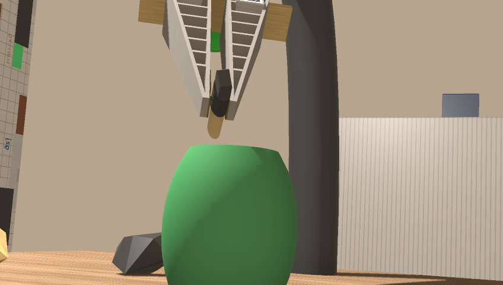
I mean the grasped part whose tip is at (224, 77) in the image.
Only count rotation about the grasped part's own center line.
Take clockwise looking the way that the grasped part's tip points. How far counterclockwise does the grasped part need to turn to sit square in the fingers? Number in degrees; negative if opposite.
14
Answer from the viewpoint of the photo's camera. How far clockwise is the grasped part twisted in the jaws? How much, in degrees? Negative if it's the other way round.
-14
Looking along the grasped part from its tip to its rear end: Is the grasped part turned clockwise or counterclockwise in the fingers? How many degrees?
counterclockwise, 14 degrees
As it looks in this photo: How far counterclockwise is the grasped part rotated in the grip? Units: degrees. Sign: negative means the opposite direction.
14
